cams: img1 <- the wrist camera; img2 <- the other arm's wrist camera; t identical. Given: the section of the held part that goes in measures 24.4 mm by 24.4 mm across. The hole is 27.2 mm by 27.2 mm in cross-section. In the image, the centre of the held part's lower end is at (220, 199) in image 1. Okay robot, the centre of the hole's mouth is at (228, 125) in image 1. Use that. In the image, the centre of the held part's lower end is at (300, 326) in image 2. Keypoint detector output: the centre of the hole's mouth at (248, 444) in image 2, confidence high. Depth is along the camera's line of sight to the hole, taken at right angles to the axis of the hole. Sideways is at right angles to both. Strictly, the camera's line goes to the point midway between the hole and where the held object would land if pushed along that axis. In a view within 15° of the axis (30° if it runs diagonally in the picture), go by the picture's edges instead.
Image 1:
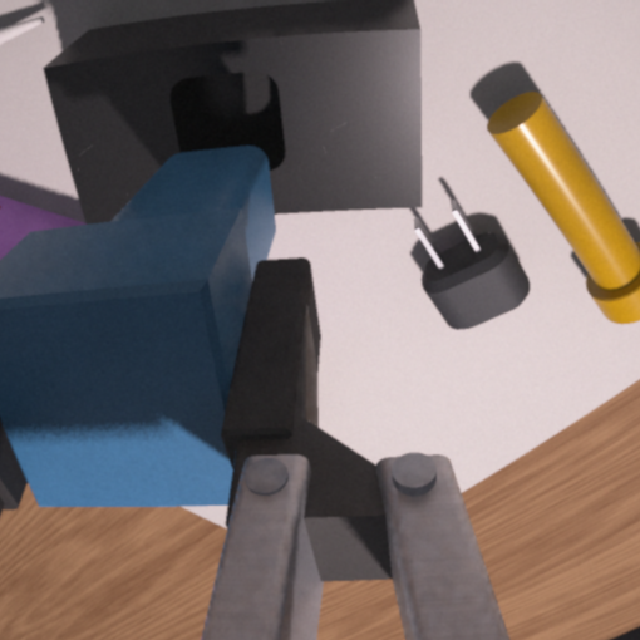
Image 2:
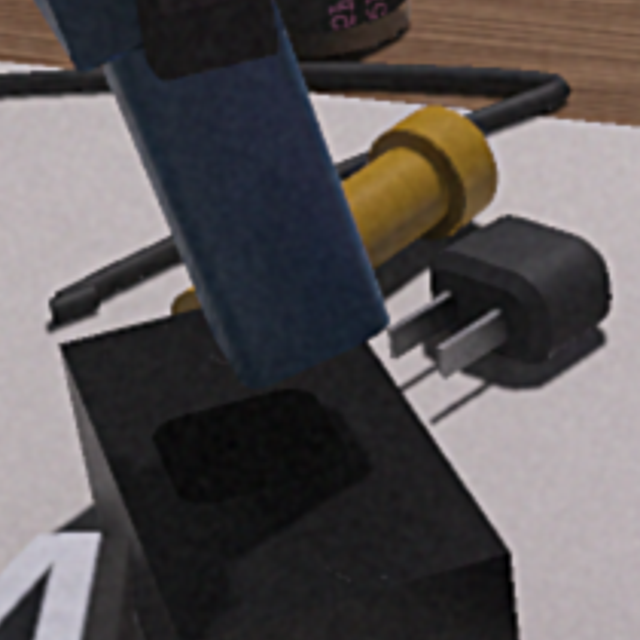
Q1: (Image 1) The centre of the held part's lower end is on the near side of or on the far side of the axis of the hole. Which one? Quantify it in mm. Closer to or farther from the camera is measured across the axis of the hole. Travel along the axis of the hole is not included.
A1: far side, 9.6 mm
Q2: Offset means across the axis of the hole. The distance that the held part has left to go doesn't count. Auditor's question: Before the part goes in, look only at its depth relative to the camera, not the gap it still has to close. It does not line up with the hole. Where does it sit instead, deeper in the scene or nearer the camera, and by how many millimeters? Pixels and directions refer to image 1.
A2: Deeper in the scene, 9.6 mm
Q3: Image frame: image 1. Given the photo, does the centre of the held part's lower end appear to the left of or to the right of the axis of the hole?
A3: right
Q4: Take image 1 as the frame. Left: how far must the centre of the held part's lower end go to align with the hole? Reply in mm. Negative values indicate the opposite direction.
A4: +5.1
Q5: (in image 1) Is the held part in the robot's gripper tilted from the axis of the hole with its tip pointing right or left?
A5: right
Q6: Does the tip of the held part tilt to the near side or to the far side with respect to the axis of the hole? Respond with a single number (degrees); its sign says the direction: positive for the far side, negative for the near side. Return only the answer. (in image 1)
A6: +10
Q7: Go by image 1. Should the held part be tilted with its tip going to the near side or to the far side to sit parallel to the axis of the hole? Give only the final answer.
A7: near side
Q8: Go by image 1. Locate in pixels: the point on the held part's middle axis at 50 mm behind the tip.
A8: (165, 297)
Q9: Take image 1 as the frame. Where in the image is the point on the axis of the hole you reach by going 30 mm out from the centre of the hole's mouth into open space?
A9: (202, 183)
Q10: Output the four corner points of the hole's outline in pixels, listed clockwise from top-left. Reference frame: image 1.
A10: (166, 80), (276, 69), (288, 170), (185, 177)
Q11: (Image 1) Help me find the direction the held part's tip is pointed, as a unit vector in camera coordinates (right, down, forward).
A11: [-0.06, -0.50, 0.86]
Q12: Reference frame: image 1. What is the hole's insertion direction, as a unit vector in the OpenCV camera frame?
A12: [-0.04, -0.66, 0.75]
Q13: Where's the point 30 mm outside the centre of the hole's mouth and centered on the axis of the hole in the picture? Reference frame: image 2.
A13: (219, 274)
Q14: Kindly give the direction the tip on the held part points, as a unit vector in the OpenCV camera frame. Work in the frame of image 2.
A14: [0.31, 0.80, 0.52]
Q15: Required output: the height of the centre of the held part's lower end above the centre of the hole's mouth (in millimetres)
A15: 18.0 mm
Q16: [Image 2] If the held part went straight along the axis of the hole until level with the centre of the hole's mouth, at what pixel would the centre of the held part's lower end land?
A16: (315, 426)
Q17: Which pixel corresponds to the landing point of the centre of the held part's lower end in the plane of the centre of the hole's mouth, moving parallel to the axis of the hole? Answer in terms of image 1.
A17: (233, 164)
